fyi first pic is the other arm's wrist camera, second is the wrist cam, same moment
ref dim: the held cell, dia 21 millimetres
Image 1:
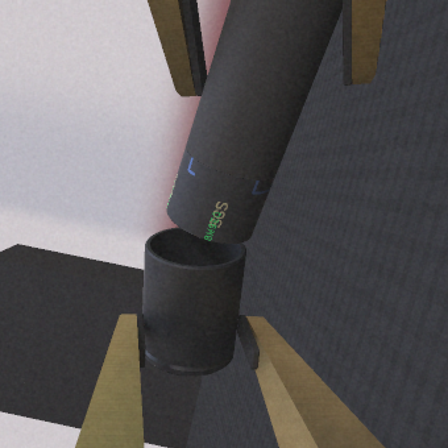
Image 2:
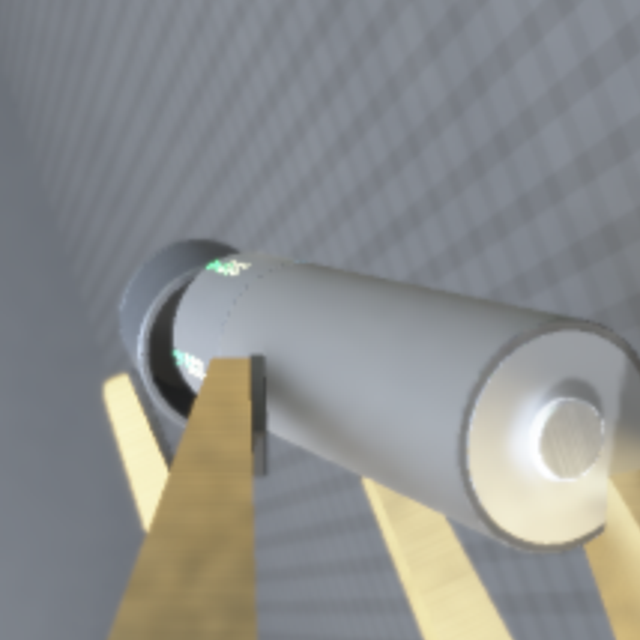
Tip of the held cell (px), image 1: (208, 222)
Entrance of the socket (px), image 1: (195, 245)
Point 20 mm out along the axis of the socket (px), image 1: (202, 163)
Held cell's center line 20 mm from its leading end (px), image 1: (237, 142)
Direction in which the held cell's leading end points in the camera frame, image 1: [-0.23, 0.80, 0.55]
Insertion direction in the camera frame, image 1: [-0.01, 0.86, 0.51]
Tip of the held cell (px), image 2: (247, 332)
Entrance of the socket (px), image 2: (227, 350)
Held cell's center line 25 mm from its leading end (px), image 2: (332, 360)
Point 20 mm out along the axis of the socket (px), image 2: (253, 379)
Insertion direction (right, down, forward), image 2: [-0.16, -0.18, 0.97]
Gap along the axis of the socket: 5.1 mm
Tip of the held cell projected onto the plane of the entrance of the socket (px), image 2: (241, 325)
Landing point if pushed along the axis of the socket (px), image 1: (206, 241)
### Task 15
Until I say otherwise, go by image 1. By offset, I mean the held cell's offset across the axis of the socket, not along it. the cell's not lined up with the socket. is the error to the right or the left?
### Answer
to the right
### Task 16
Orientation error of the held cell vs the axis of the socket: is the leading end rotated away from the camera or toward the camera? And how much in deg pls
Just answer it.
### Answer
2 deg away
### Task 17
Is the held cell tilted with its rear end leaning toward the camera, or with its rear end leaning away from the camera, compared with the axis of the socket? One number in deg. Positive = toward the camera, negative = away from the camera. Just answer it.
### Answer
2
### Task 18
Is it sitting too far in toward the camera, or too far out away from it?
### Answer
Too far out away from it
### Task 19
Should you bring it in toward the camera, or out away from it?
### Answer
In toward the camera
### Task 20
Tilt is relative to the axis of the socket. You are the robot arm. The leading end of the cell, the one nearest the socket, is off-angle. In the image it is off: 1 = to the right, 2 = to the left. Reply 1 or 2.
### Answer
2
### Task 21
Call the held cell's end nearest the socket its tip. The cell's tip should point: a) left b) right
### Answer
b
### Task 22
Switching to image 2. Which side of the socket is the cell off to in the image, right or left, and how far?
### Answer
Right, 1.9 mm
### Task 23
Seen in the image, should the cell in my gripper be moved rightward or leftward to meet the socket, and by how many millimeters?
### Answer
Leftward, 1.9 mm
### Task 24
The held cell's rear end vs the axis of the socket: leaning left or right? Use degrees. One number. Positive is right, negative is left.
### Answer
13
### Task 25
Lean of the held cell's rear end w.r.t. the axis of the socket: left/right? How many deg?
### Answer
13 deg right
